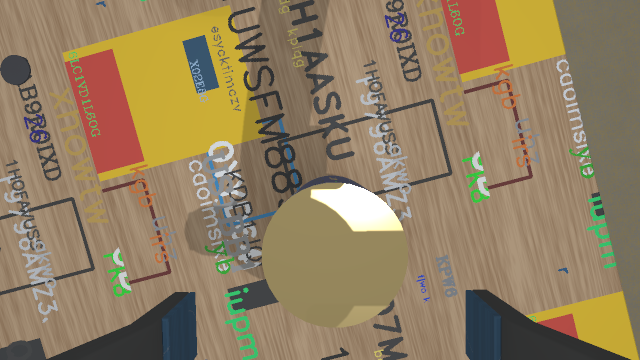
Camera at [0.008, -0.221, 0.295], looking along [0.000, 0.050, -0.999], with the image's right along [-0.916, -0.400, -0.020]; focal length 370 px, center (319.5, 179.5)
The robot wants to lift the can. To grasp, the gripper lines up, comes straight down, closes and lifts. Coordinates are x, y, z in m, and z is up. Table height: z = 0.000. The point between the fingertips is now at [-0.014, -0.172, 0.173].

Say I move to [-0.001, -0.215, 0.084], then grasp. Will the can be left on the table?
Yes

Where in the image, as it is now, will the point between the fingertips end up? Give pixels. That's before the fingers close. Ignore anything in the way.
[337, 179]

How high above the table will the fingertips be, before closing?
0.084 m

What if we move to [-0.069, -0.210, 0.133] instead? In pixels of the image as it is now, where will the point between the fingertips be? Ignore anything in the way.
[478, 256]

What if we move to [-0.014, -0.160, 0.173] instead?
[315, 354]

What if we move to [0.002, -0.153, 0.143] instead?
[276, 318]

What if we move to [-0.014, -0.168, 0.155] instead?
[324, 313]
